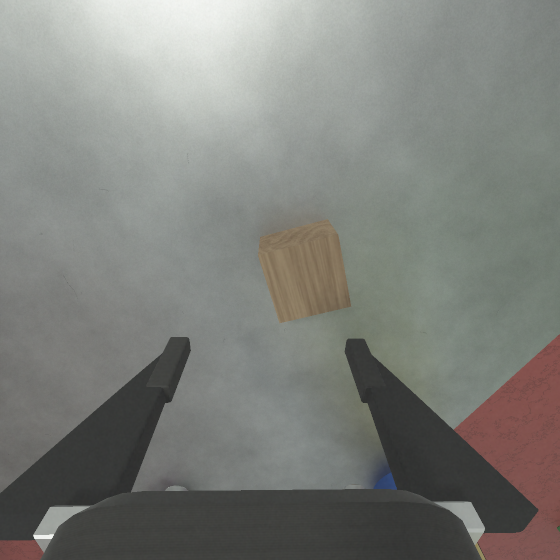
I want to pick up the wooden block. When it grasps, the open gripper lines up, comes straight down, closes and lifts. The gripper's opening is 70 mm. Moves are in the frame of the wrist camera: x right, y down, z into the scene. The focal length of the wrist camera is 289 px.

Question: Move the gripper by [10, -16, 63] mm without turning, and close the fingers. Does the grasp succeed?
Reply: No

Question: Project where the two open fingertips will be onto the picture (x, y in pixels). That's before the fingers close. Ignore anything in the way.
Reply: [235, 298] and [339, 300]

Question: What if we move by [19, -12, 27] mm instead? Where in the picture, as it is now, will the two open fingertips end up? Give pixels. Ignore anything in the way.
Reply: [241, 311] and [368, 312]

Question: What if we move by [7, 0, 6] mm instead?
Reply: [209, 341] and [356, 342]
